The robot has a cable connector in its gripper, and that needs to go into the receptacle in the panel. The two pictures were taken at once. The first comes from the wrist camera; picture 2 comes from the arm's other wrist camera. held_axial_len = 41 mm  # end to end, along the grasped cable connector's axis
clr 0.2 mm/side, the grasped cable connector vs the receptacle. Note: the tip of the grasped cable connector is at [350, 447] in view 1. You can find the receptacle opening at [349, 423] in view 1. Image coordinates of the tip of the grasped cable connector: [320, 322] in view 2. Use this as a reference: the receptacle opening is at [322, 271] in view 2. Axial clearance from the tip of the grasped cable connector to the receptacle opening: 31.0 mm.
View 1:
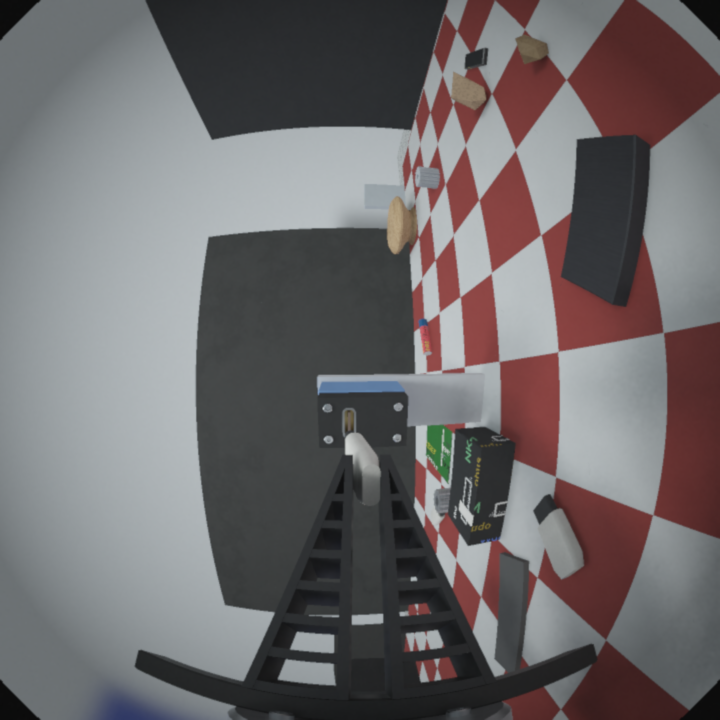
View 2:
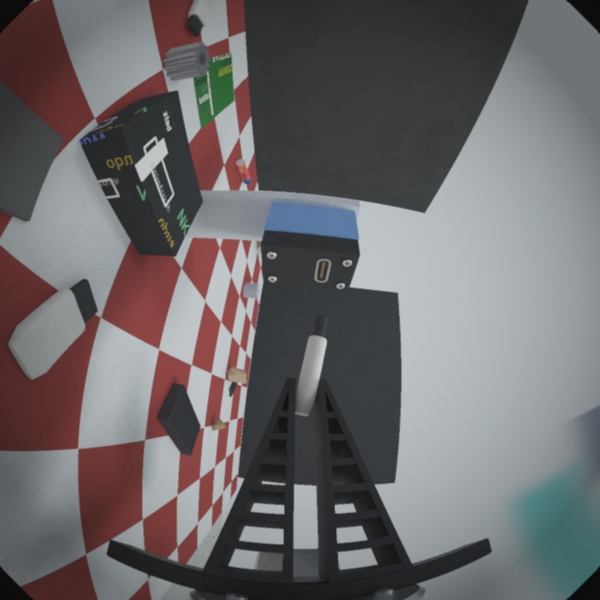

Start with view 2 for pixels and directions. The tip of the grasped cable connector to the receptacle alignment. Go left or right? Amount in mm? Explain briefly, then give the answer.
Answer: Tip at [320, 322], receptacle at [322, 271]
Gap along the axis ≈ 31.0 mm
Pushed straight in, it lands at [322, 271]
Its miss has a component of 0.1 px left
Scale that way ≈ 1.92 px/mm
Offset = 0.1 / 1.92 = 0.1 mm
So: 0.1 mm right
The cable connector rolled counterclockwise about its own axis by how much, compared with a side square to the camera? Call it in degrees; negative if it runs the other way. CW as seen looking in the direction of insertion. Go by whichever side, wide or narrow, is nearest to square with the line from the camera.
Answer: -2
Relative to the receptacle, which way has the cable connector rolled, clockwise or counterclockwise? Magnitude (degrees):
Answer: 0 degrees
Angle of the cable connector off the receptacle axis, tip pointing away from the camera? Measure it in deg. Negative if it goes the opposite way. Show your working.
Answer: If it were straight, the cable connector would be seen about 59° from end-on
It's seen about 65° from end-on
Its rear end leans 65 - 59 = 6° farther from the camera, so its tip points closer to the camera
So: -6
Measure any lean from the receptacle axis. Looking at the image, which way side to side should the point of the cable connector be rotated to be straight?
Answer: Left
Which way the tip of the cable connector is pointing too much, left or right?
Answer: It points too much to the right.
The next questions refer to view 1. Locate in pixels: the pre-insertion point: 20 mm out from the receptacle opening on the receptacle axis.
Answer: [350, 437]
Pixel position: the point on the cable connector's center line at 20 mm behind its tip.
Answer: [359, 463]
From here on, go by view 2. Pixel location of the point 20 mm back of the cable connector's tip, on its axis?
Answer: [311, 365]
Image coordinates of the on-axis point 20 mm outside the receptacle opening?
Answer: [321, 302]
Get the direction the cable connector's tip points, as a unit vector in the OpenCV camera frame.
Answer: [0.22, -0.84, 0.49]
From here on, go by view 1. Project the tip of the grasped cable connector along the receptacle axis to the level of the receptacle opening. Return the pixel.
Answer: [349, 423]
